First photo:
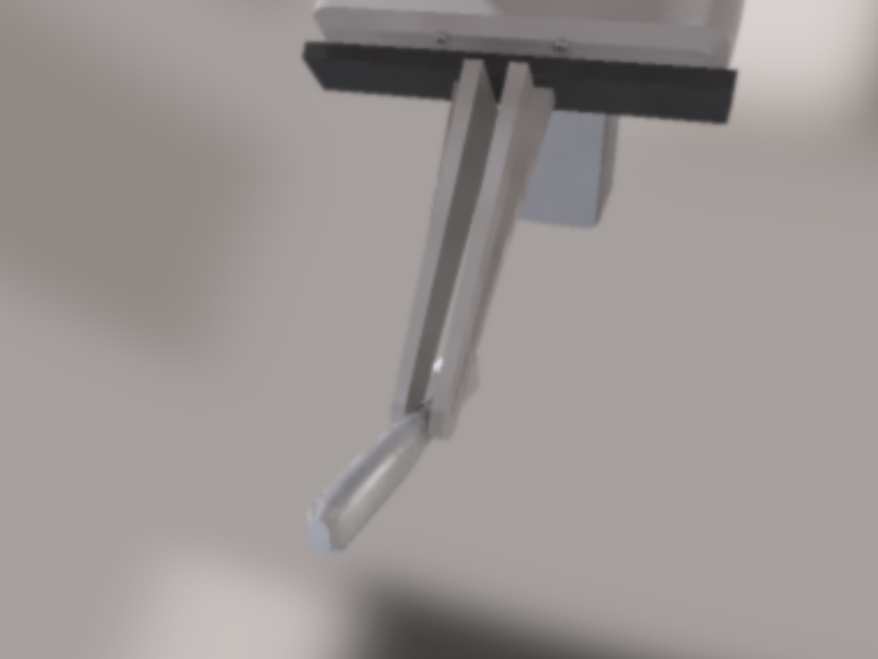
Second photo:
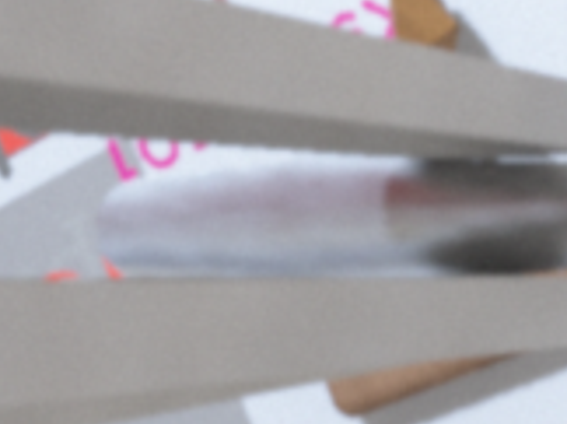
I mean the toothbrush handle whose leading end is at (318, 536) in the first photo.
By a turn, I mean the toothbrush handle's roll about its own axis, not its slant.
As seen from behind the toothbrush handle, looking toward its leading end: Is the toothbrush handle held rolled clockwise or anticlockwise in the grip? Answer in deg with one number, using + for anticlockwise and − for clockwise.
-7

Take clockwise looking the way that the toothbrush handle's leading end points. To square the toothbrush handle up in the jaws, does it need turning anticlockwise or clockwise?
anticlockwise

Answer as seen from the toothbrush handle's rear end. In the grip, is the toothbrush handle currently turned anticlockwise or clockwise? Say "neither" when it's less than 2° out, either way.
clockwise
